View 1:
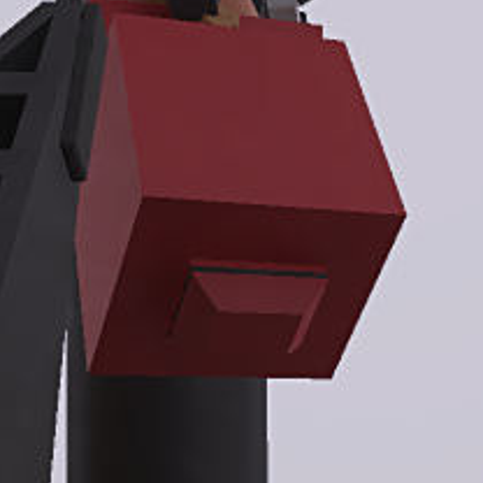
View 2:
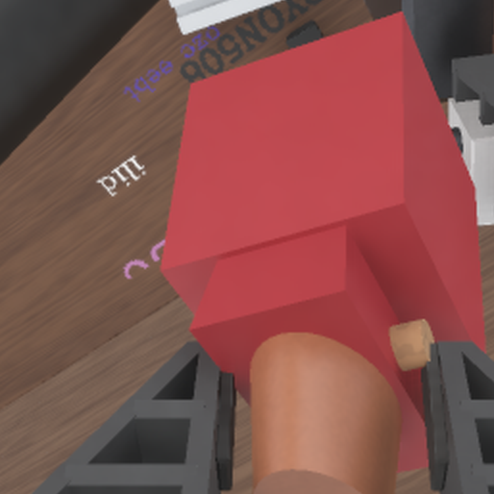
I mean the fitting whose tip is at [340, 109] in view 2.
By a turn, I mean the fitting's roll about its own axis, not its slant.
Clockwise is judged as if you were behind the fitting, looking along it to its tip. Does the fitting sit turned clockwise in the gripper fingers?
No

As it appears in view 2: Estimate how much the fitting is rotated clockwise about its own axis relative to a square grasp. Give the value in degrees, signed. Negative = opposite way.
-23.7

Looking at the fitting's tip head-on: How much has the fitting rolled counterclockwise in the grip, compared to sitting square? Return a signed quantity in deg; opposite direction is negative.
-23.7

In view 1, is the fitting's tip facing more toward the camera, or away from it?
Toward
